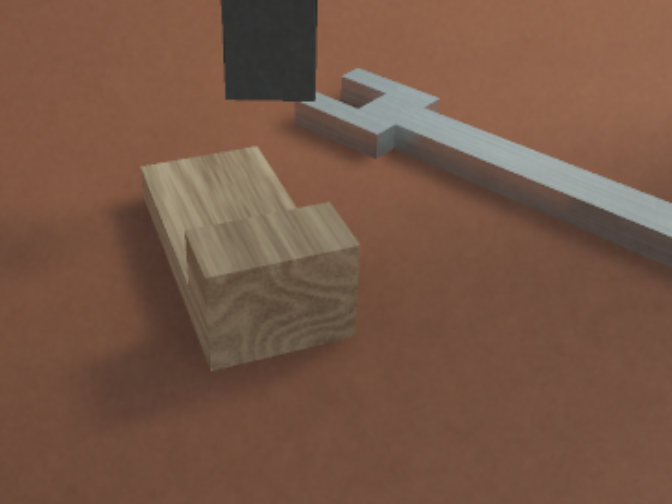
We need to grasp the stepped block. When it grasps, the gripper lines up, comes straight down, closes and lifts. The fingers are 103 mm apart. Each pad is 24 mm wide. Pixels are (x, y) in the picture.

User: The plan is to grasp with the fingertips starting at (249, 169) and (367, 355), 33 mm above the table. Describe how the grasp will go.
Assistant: It's held firmly, and lifts cleanly.
